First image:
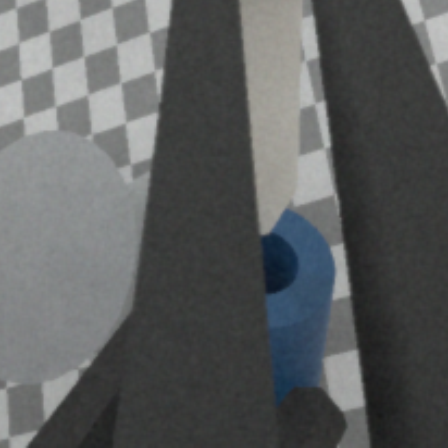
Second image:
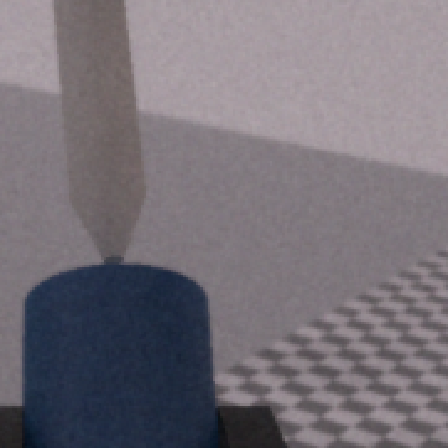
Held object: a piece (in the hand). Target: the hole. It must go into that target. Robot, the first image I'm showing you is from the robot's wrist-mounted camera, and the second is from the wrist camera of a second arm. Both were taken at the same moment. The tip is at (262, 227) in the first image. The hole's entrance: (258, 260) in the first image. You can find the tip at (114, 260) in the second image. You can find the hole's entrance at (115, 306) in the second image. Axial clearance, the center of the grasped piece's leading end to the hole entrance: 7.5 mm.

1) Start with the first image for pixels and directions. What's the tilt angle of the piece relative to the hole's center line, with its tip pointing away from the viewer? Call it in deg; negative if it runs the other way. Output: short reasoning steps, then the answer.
Tip at (262, 227)
30 mm back along its center line: (264, 84)
If it were straight, that would be at (279, 87)
The difference has a component of 1.0 px away from the viewer
At about 4.32 px/mm, that's 1.0 / 4.32 = 0.2 mm
Its back end leans asin(0.2 / 30) = 0° that way
Final answer: 0

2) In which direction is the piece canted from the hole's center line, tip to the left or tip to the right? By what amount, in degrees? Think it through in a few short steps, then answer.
Tip at (262, 227)
30 mm back along its center line: (264, 84)
If it were straight, that would be at (279, 87)
The difference has a component of 15.1 px to the left
At about 6.35 px/mm, that's 15.1 / 6.35 = 2.4 mm
Its back end leans asin(2.4 / 30) = 5° that way, so its tip points to the right
Final answer: 5° right
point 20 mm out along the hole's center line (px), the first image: (269, 171)
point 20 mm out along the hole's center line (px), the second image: (111, 185)
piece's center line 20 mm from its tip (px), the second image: (102, 139)
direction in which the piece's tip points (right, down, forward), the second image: [0.06, 0.87, -0.48]
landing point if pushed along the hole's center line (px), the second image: (115, 307)
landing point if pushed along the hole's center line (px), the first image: (259, 260)
